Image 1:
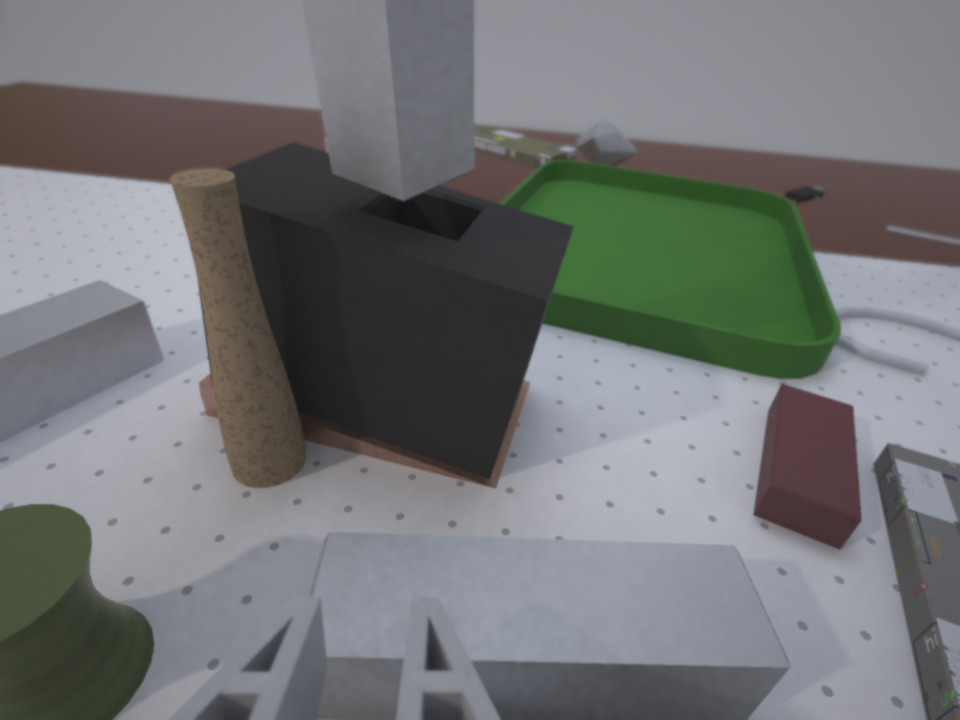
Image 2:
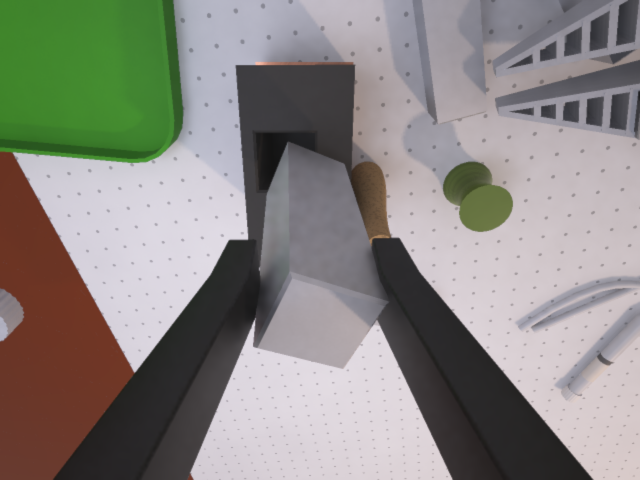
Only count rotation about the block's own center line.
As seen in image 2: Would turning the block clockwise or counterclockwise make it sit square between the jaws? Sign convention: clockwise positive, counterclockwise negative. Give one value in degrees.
-24

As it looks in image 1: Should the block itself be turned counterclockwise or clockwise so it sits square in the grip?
Counterclockwise

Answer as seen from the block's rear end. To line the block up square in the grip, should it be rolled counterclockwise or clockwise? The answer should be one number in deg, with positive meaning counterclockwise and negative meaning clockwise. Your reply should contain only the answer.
24

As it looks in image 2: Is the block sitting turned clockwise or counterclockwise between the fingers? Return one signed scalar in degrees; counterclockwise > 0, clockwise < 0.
-24
